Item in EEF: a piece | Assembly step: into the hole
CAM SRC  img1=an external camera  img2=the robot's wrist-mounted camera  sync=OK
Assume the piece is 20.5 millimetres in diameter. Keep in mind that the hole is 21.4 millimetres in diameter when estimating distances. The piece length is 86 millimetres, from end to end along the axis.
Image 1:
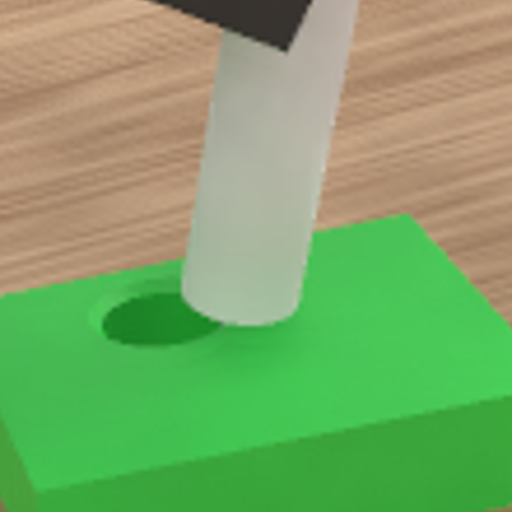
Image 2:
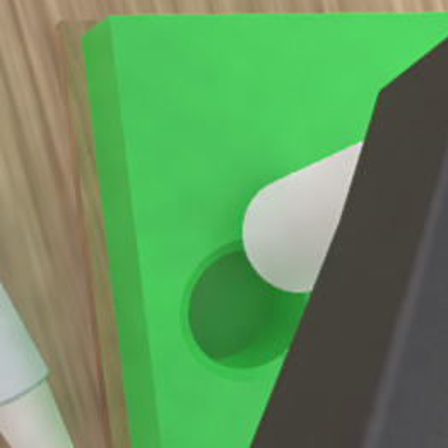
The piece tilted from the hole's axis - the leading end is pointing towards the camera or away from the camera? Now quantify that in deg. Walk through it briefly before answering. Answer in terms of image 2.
Leading end at (297, 234)
10 mm back along its center line: (324, 225)
If it were straight, that would be at (321, 234)
The difference has a component of 2.6 px away from the camera
At about 5.46 px/mm, that's 2.6 / 5.46 = 0.5 mm
Its rear end leans asin(0.5 / 10) = 3° that way, so its leading end points towards the camera
Final answer: towards, 3°
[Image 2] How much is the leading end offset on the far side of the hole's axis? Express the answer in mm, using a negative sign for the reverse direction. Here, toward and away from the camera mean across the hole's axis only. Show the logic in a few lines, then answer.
Image 2: leading end at (297, 234), hole at (252, 309)
Image 1: leading end at (239, 294), hole at (160, 311)
Let g be the gap along the axis, d the offset away from image 2's camera, and s the offset downward in image 2
s ≈ -13.8 mm
In image 2 it looks 4.5 mm out along the axis: 0.36 g + 0.93 d + 0.1 s = 4.5
In image 1 it looks 1.9 mm out along the axis: 0.88 g - 0.48 d = 1.9
Solving: g = 4.6 mm, d = 4.5 mm
Final answer: 4.5
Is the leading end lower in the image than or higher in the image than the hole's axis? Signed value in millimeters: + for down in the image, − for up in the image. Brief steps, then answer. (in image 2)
Leading end at (297, 234), hole at (252, 309)
Gap along the axis ≈ 4.7 mm
Pushed straight in, it lands at (287, 234)
Its miss has a component of 77.6 px up in the image
Scale that way ≈ 5.61 px/mm
Offset = 77.6 / 5.61 = 13.8 mm
Final answer: -13.8
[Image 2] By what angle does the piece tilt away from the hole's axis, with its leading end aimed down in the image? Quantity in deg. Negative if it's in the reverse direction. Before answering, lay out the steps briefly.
Leading end at (297, 234)
10 mm back along its center line: (324, 225)
If it were straight, that would be at (321, 234)
The difference has a component of 10.2 px up in the image
At about 5.88 px/mm, that's 10.2 / 5.88 = 1.7 mm
Its rear end leans asin(1.7 / 10) = 10° that way, so its leading end points down in the image
Final answer: 10
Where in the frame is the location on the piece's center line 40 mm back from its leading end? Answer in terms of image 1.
(278, 81)
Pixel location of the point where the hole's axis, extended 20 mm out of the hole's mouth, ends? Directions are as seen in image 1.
(155, 209)
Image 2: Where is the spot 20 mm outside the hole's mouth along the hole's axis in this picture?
(298, 317)
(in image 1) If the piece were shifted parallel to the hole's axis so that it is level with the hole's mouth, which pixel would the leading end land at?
(239, 318)
